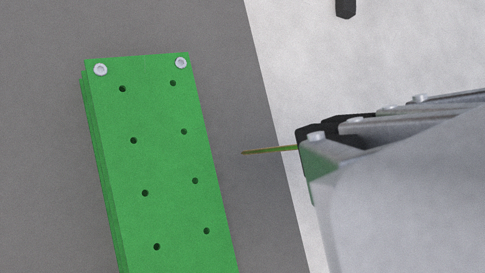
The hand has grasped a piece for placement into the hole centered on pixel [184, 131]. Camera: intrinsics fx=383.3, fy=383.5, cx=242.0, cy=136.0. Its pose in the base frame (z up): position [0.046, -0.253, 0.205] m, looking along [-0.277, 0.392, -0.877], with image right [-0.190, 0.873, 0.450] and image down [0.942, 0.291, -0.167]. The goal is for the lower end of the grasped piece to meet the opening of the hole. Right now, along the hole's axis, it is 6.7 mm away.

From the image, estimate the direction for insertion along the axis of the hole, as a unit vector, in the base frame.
[0.00, 0.00, -1.00]
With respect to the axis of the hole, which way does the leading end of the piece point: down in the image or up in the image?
up
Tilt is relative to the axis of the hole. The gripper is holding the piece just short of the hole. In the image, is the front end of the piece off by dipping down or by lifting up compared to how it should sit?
up
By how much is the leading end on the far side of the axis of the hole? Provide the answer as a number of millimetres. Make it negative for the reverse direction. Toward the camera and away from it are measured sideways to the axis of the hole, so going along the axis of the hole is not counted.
20
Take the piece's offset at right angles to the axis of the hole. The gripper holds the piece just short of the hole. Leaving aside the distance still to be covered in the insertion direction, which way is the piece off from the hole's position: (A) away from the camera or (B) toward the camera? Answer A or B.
A
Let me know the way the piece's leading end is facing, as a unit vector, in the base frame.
[-0.06, -0.06, -1.00]
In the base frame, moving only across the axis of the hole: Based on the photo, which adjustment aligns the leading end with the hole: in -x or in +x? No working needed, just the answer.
-x
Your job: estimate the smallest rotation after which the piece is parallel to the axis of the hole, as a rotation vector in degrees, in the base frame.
[3, -3, 0]
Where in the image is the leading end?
(240, 153)
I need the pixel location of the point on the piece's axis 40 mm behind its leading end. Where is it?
(290, 147)
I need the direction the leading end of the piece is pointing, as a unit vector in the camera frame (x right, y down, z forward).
[-0.49, 0.09, 0.87]
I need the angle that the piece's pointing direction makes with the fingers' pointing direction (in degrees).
5.5 degrees
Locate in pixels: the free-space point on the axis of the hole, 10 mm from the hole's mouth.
(191, 127)
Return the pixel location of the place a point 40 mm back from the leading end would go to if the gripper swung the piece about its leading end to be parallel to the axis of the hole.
(286, 139)
